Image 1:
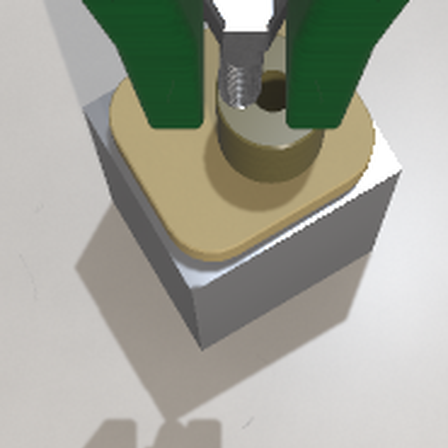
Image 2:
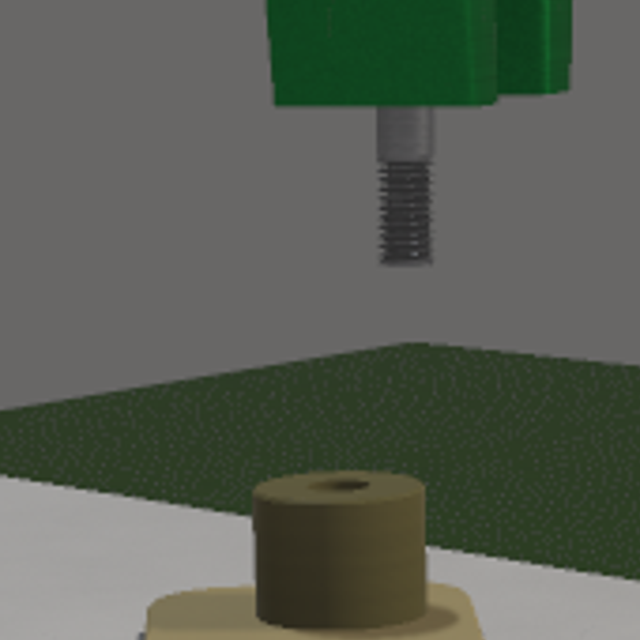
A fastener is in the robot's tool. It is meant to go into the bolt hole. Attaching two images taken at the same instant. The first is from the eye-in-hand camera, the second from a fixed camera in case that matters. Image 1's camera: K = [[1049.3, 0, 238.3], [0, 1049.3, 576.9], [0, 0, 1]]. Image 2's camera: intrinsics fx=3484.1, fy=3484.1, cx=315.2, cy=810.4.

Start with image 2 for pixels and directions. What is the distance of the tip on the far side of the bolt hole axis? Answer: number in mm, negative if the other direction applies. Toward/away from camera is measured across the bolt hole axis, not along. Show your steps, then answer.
Image 2: tip at (406, 264), bolt hole at (338, 485)
Image 1: tip at (239, 88), bolt hole at (273, 90)
Let g be the gap along the axis, d the offset away from image 2's camera, and s the offset to the right in image 2
s ≈ 7.9 mm
In image 2 it looks 22.5 mm out along the axis: 0.98 g + 0.18 d = 22.5
In image 1 it looks -4.6 mm across the axis (right is positive): 0.85 d + 0.53 s = -4.6
Solving: g = 24.9 mm, d = -10.3 mm
Answer: -10.3
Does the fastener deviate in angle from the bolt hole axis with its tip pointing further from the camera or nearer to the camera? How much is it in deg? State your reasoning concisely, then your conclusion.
If it were straight, the fastener would be seen about 83° from end-on
It's seen about 85° from end-on
Its back end leans 85 - 83 = 2° further from the camera, so its tip points nearer to the camera
Answer: 2° nearer
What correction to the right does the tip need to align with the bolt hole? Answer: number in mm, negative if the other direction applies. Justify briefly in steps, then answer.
Tip at (406, 264), bolt hole at (338, 485)
Gap along the axis ≈ 24.7 mm
Pushed straight in, it lands at (412, 500)
Its miss has a component of 73.8 px to the right
Scale that way ≈ 9.39 px/mm
Offset = 73.8 / 9.39 = 7.9 mm
Answer: -7.9
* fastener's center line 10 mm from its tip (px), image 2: (405, 166)
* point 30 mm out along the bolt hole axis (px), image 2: (329, 205)
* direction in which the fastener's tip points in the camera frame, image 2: [0.01, 0.97, 0.24]
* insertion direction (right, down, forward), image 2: [0.03, 0.96, 0.27]
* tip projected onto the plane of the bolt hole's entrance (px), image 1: (239, 163)
